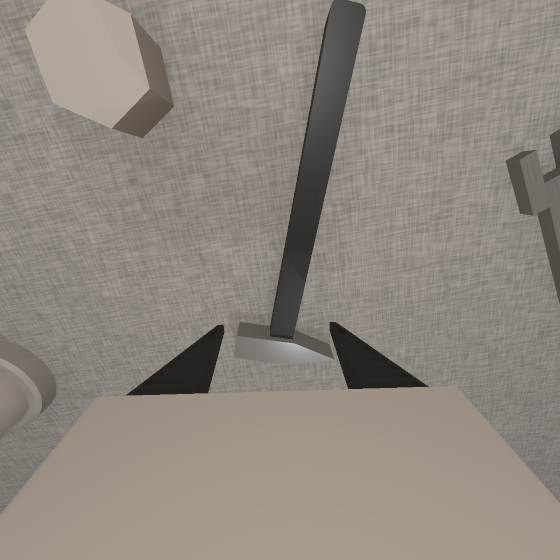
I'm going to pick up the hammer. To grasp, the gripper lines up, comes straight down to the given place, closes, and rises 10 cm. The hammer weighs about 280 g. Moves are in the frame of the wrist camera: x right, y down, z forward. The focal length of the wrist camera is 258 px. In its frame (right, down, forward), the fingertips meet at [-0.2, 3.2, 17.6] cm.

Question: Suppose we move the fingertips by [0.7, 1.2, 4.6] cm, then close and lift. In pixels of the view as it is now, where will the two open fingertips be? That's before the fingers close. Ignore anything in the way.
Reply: [243, 331] and [327, 329]

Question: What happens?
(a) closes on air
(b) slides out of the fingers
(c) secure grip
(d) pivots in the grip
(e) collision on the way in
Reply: e

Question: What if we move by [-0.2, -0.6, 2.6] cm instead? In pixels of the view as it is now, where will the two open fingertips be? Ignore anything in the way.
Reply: [228, 315] and [320, 312]

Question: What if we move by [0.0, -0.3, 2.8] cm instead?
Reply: [231, 318] and [322, 316]

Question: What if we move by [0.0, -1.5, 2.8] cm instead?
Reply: [231, 302] and [322, 300]

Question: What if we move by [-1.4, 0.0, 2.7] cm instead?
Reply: [213, 321] and [304, 319]
